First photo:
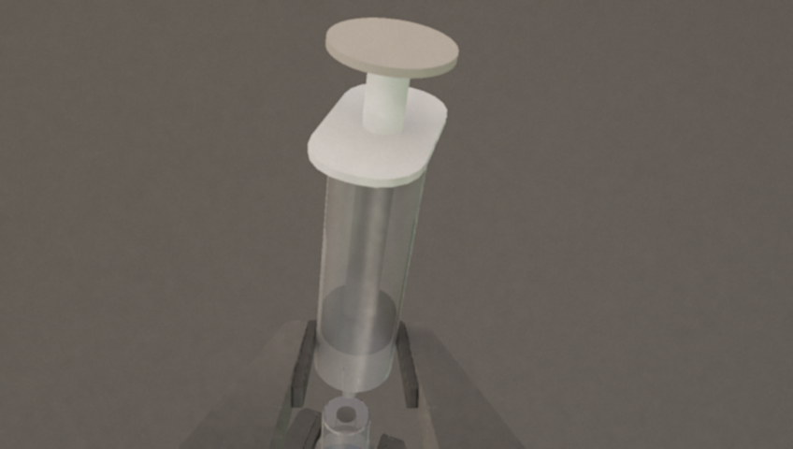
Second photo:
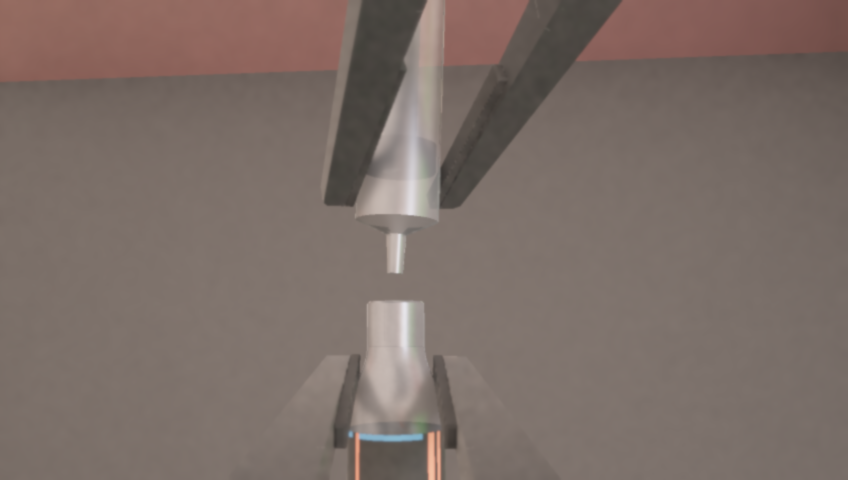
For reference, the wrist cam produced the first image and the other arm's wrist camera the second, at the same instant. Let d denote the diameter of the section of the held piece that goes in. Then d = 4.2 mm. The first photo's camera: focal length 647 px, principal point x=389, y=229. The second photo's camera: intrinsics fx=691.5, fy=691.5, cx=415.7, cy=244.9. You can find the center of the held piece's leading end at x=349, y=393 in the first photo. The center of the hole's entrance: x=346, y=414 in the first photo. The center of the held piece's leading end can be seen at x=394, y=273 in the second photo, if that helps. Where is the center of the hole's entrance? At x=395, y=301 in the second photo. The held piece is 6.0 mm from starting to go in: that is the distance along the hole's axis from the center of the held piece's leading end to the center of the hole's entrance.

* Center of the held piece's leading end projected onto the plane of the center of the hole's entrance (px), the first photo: x=348, y=409
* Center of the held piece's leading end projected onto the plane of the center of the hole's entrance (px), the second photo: x=395, y=302
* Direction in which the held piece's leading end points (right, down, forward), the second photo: [-0.03, 0.99, -0.13]
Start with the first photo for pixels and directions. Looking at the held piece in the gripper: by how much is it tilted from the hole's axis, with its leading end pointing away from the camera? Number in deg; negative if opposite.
0.5
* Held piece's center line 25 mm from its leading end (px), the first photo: x=358, y=318
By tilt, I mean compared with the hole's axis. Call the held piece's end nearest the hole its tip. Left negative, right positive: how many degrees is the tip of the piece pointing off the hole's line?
-2.4°
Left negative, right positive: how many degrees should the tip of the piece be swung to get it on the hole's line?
2.4°
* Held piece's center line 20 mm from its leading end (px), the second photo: x=398, y=180
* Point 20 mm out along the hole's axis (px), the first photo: x=349, y=357
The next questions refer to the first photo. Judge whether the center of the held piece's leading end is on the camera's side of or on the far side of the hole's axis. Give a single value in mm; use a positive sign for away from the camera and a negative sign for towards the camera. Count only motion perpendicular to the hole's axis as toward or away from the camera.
2
